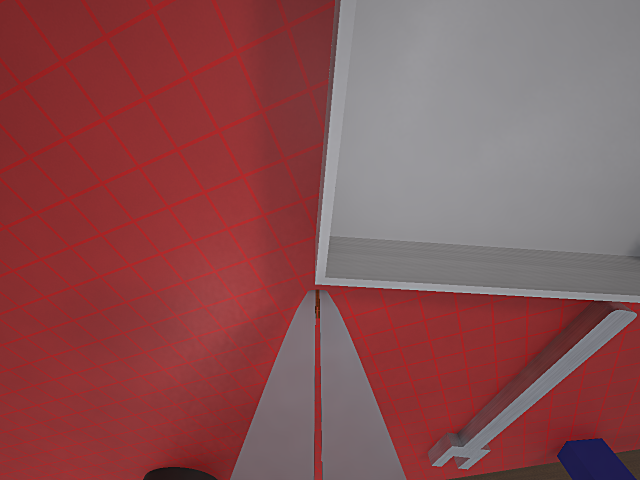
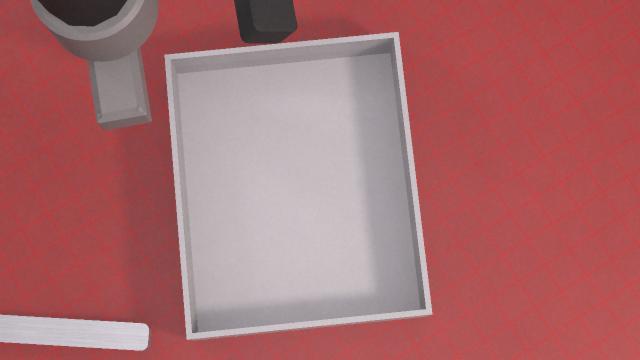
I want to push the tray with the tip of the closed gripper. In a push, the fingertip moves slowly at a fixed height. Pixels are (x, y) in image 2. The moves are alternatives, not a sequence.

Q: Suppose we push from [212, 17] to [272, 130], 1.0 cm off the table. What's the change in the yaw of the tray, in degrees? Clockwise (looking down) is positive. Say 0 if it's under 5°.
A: 0

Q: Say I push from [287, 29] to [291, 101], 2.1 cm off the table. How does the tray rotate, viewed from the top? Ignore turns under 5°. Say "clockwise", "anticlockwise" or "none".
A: none

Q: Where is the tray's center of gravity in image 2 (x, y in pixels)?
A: [296, 188]

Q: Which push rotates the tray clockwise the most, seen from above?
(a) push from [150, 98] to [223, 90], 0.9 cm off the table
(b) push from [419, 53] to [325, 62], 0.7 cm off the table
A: (a)
